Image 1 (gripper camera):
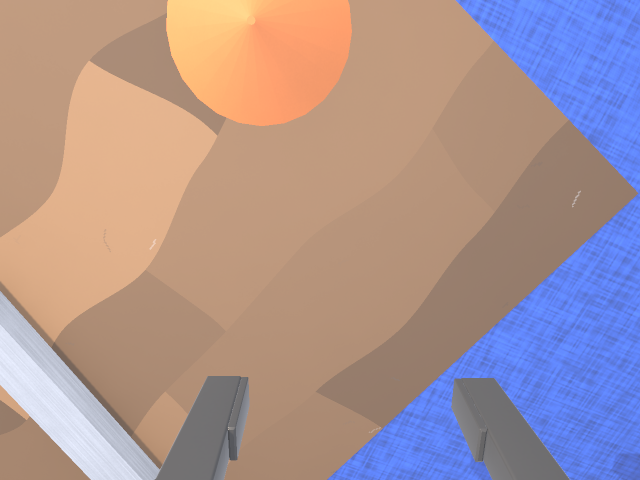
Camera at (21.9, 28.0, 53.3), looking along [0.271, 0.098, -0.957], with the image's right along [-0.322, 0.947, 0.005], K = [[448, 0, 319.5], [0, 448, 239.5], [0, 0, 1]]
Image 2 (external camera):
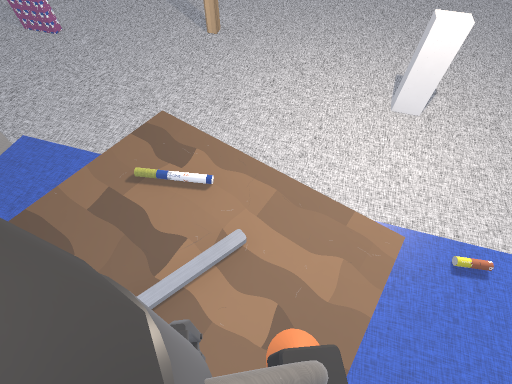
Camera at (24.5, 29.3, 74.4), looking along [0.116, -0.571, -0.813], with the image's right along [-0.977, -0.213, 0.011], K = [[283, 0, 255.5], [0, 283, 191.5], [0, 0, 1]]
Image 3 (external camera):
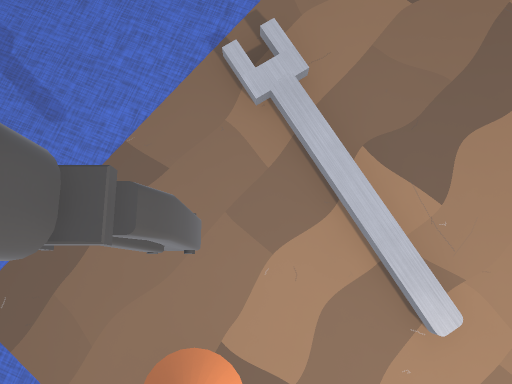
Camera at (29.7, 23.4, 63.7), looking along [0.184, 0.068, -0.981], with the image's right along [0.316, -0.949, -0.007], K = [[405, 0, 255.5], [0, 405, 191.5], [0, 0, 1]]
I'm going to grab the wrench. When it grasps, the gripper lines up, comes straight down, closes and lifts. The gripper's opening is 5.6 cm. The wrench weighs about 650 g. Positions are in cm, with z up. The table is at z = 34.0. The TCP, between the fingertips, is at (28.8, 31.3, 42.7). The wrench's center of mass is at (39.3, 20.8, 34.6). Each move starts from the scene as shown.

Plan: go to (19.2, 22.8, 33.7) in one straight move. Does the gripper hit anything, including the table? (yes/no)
yes

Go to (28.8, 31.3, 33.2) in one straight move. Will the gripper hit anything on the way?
Yes

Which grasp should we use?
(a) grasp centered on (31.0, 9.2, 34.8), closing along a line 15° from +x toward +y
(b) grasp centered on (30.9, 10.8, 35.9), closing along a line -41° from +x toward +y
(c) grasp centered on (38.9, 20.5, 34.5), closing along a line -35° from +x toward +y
(c)
